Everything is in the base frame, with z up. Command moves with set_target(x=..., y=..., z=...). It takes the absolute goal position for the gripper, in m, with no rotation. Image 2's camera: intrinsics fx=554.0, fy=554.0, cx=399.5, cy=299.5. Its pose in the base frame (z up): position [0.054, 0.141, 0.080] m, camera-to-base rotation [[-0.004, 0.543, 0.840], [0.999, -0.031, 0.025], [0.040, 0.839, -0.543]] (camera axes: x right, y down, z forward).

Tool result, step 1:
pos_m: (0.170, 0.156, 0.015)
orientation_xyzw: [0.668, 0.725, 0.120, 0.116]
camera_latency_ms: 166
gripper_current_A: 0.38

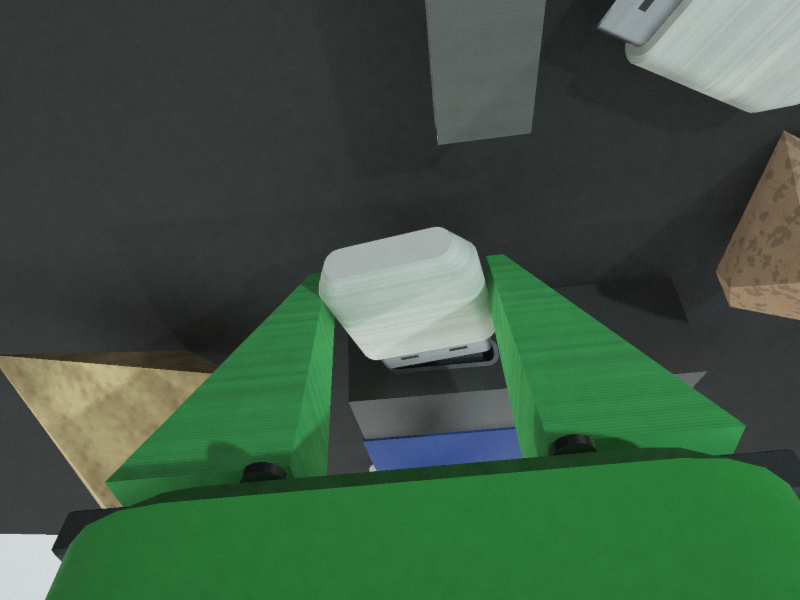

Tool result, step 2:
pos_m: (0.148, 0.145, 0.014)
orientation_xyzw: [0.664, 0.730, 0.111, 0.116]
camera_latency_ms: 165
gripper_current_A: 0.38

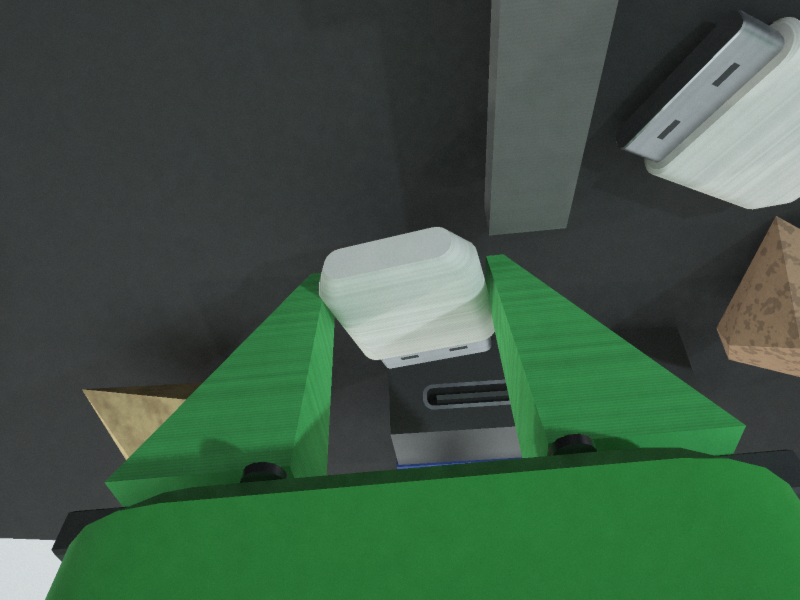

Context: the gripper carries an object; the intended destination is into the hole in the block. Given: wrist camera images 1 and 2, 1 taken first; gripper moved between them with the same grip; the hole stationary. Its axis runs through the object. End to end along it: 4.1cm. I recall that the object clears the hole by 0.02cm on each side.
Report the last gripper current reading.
0.38 A
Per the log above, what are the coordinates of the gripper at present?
(0.148, 0.145, 0.014)
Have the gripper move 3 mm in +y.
set_target(x=0.148, y=0.148, z=0.014)
